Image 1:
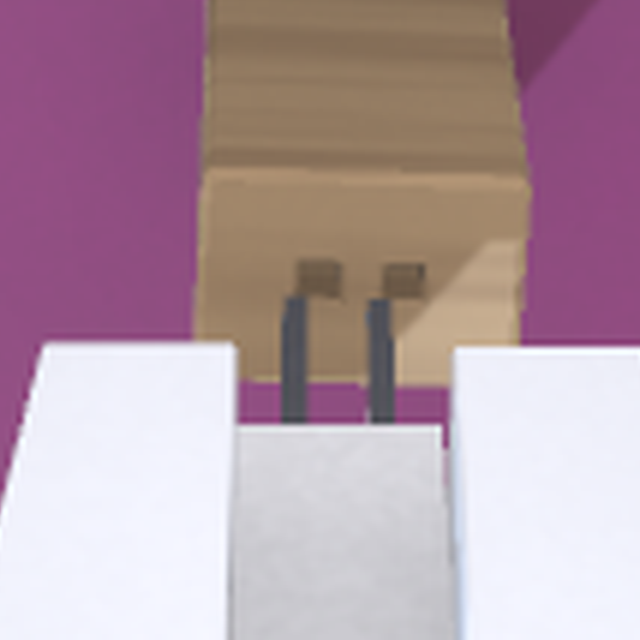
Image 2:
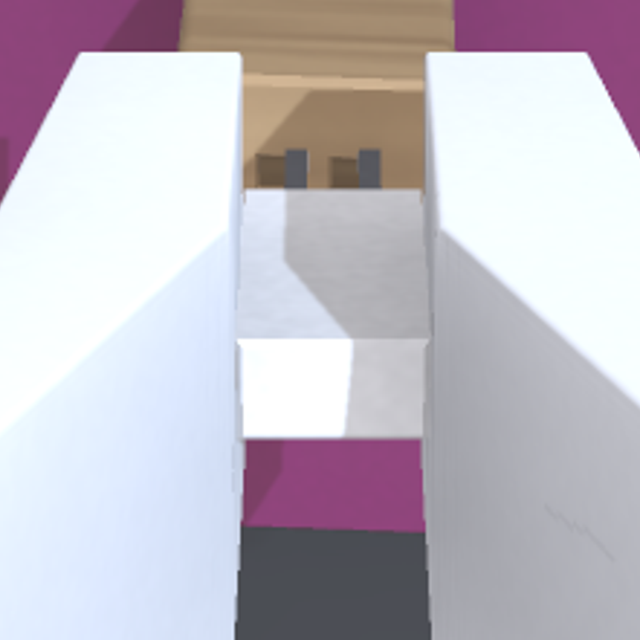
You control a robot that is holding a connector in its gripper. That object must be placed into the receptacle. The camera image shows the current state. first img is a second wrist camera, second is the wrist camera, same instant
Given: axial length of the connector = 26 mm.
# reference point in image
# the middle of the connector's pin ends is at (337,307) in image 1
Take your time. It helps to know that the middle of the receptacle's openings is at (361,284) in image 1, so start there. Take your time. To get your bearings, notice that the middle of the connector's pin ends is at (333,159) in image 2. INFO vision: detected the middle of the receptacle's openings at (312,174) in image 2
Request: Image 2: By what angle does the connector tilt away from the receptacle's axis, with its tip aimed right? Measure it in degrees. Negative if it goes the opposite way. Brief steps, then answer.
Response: Tip at (333,159)
20 mm back along its center line: (333,334)
If it were straight, that would be at (327,378)
The difference has a component of 4.4 px right
At about 23.49 px/mm, that's 4.4 / 23.49 = 0.2 mm
Its back end leans asin(0.2 / 20) = 1° that way, so its tip points left
Final answer: -1

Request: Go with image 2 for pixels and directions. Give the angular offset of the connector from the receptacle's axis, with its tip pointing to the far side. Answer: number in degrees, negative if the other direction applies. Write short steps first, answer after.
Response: Tip at (333,159)
20 mm back along its center line: (333,334)
If it were straight, that would be at (327,378)
The difference has a component of 42.4 px to the near side
At about 20.37 px/mm, that's 42.4 / 20.37 = 2.1 mm
Its back end leans asin(2.1 / 20) = 6° that way, so its tip points to the far side
Final answer: 6

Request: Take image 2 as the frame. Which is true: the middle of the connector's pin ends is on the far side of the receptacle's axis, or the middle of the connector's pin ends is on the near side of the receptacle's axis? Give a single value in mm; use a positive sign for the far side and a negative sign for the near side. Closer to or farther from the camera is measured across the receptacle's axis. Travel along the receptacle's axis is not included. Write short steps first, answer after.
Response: Image 2: tip at (333,159), receptacle at (312,174)
Image 1: tip at (337,307), receptacle at (361,284)
Let g be the gap along the axis, d the offset away from image 2's camera, and s the offset to the right in image 2
s ≈ 1.0 mm
In image 2 it looks -0.8 mm out along the axis: 0.47 g + 0.88 d - 0.01 s = -0.8
In image 1 it looks 0.9 mm out along the axis: 0.56 g - 0.82 d - 0.08 s = 0.9
Solving: g = 0.2 mm, d = -1.0 mm
Final answer: -1.0

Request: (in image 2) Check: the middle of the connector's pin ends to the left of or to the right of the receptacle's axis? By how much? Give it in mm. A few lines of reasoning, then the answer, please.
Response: Tip at (333,159), receptacle at (312,174)
Gap along the axis ≈ 0.2 mm
Pushed straight in, it lands at (333,157)
Its miss has a component of 20.1 px right
Scale that way ≈ 20.62 px/mm
Offset = 20.1 / 20.62 = 1.0 mm
Final answer: 1.0 mm right
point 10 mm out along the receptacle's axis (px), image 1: (368,436)
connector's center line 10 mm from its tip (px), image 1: (338,483)
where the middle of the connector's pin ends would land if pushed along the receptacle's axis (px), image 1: (337,304)
